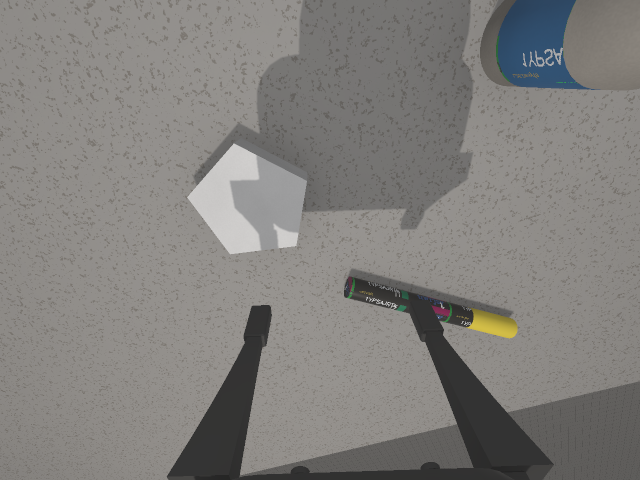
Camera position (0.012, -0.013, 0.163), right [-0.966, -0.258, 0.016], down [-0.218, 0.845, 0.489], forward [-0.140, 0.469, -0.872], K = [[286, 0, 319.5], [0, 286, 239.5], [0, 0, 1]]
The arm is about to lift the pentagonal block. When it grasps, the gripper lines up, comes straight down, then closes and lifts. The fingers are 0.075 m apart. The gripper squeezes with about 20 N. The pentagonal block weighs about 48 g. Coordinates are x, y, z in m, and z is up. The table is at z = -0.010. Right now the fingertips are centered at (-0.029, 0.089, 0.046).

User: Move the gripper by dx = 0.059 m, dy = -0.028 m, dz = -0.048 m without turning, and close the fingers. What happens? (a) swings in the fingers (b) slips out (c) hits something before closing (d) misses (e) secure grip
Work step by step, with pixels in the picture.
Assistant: Open fingertips: (194, 204) and (316, 200)
Their height above the table: 0.008 m
Way in: clear.
The fingers overlap it by 0.009 m from their tips.
Width at the pads: 0.063 m
Once gripped, the pads press on it about 20° from head-on.
Weight: about 48 g
Center of mass: (253, 202), 0.002 m horizontally from the middle of where it's gripped
The pads can hold that.
Answer: e
